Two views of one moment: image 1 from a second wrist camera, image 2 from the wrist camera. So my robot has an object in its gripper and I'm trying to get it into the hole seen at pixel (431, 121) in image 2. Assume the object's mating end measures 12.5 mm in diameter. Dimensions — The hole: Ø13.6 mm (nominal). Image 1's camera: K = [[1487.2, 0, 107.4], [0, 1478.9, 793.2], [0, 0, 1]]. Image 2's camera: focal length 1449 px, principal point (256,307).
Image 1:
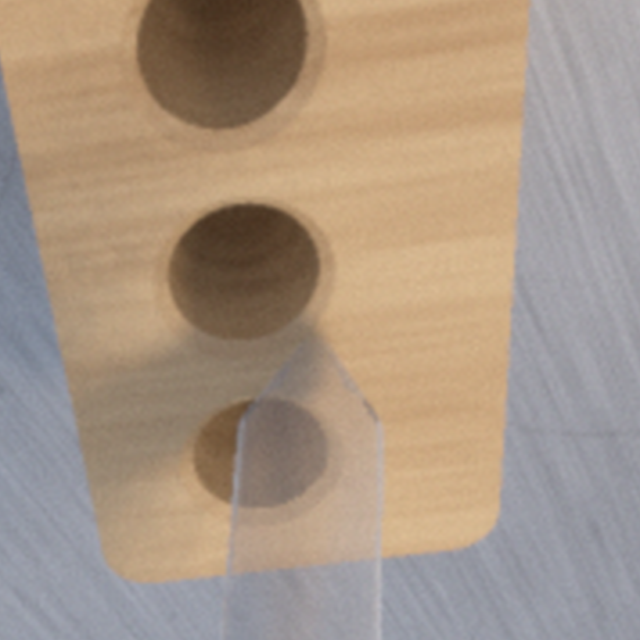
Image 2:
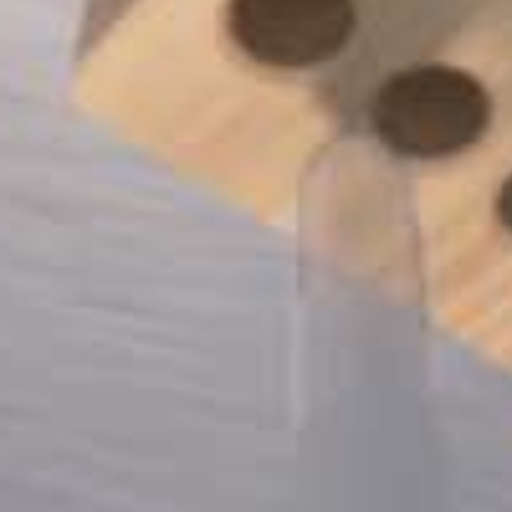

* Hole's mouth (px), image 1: (244,282)
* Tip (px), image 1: (314,351)
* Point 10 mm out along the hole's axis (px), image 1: (250,346)
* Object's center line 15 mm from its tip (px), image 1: (308,469)
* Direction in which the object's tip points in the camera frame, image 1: [0.11, -0.84, 0.54]
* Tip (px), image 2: (352,133)
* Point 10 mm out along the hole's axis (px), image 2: (437,182)
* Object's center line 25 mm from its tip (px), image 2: (360,267)
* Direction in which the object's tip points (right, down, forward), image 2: [0.02, -0.61, 0.79]
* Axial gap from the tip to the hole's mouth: 0.20 cm
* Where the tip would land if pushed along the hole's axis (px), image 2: (351,122)
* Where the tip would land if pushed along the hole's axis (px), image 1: (312,338)
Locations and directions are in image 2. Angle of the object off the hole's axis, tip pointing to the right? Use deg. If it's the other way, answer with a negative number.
-0.8
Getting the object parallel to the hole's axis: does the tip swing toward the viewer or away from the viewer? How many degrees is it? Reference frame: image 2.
Toward, 9.0 degrees
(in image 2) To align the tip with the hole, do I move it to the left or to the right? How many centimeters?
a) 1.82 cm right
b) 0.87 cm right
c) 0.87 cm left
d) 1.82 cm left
b
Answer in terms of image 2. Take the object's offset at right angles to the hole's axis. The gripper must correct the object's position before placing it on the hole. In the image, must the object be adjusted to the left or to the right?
To the right
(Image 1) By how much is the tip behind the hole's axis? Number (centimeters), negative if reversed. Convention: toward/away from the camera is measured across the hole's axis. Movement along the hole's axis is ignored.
0.69
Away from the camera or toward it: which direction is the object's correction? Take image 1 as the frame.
Toward the camera.
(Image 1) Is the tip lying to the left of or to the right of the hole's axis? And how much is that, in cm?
Right, 0.54 cm
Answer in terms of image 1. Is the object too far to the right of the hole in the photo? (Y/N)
Y
